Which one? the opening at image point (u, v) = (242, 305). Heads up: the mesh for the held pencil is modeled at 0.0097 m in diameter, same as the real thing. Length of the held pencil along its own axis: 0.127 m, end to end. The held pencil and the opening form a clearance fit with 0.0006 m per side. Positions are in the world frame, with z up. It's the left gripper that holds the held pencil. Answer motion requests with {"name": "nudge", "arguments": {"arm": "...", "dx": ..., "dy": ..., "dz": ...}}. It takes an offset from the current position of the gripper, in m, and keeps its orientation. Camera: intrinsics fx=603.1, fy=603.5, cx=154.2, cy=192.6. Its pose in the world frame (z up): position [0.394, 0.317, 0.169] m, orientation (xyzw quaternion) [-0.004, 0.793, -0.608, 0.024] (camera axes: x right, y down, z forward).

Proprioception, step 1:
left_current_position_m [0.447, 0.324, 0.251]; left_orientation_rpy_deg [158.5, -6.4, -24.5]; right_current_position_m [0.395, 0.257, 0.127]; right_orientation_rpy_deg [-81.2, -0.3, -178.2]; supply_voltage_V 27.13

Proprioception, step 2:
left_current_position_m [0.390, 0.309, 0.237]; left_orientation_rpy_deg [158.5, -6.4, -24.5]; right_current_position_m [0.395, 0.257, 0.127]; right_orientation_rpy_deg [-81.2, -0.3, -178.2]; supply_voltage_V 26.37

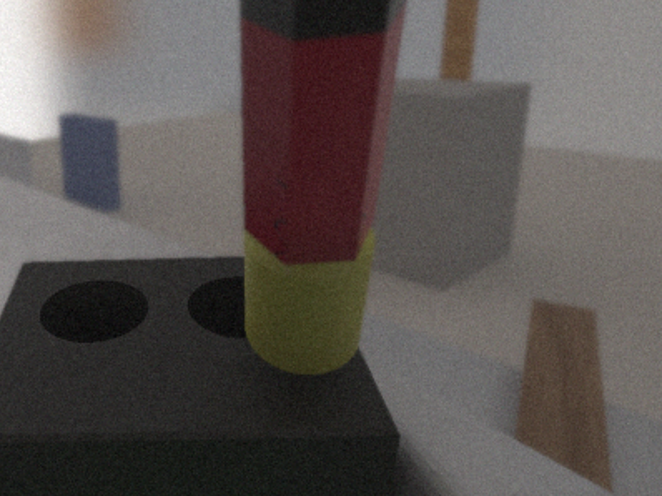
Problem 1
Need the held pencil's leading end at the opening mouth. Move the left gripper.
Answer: {"name": "nudge", "arguments": {"arm": "left", "dx": 0.004, "dy": -0.007, "dz": -0.001}}

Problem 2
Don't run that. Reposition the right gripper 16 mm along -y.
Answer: {"name": "nudge", "arguments": {"arm": "right", "dx": 0.000, "dy": -0.016, "dz": 0.000}}
